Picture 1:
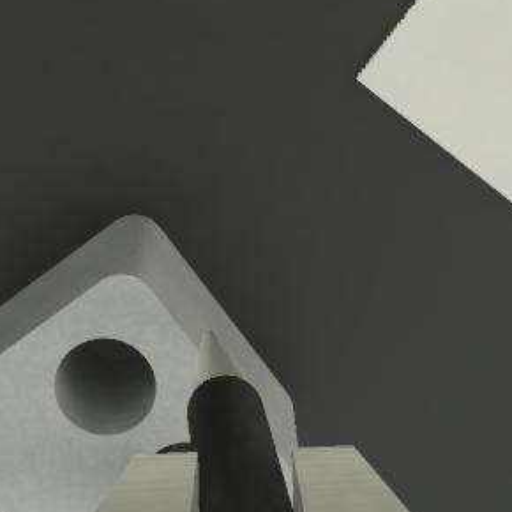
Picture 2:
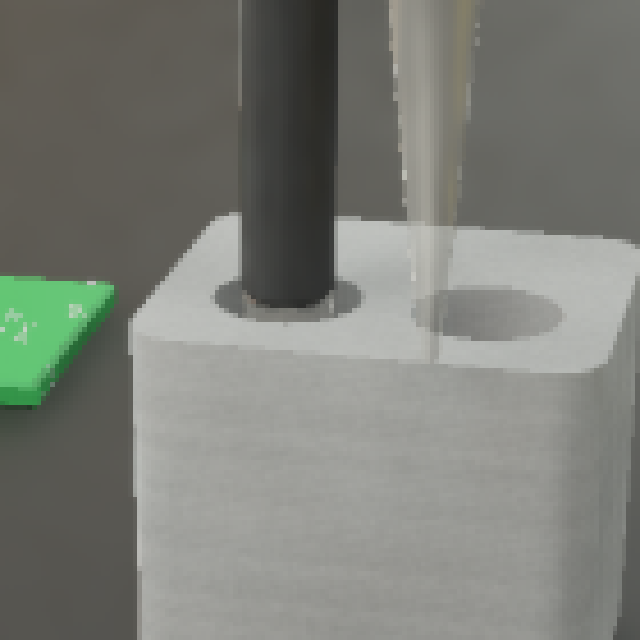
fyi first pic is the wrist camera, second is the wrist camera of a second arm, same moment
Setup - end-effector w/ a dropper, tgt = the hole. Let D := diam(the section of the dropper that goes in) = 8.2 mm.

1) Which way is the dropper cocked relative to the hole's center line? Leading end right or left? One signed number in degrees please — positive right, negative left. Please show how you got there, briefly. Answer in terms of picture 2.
Leading end at (429, 359)
20 mm back along its center line: (432, 125)
If it were straight, that would be at (436, 119)
The difference has a component of 3.0 px left
At about 12.64 px/mm, that's 3.0 / 12.64 = 0.2 mm
Its back end leans asin(0.2 / 20) = 1° that way, so its leading end points right
Answer: 1
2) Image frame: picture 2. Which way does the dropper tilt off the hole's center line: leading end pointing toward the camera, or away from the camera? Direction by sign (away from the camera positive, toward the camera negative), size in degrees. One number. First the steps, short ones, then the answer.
Leading end at (429, 359)
20 mm back along its center line: (432, 125)
If it were straight, that would be at (436, 119)
The difference has a component of 5.0 px toward the camera
At about 3.62 px/mm, that's 5.0 / 3.62 = 1.4 mm
Its back end leans asin(1.4 / 20) = 4° that way, so its leading end points away from the camera
Answer: 4
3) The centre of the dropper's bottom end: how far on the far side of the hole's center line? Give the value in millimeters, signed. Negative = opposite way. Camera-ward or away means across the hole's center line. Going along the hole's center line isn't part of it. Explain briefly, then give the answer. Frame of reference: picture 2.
Picture 2: leading end at (429, 359), hole at (487, 313)
Picture 1: leading end at (209, 336), hole at (105, 387)
Let g be the gap along the axis, d the offset away from picture 2's camera, and s the offset to the right in picture 2
s ≈ -4.8 mm
In picture 2 it looks -3.9 mm out along the axis: 0.94 g + 0.34 d = -3.9
In picture 1 it looks -9.3 mm out along the axis: 0.31 g + 0.81 d - 0.5 s = -9.3
Solving: g = 1.2 mm, d = -14.9 mm
Answer: -14.9
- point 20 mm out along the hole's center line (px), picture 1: (94, 437)
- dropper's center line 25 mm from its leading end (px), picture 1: (219, 386)
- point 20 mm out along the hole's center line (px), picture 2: (496, 86)
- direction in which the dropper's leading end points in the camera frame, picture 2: [0.02, 0.83, 0.55]
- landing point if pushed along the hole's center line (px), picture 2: (429, 374)
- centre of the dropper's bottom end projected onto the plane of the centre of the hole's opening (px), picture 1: (209, 333)
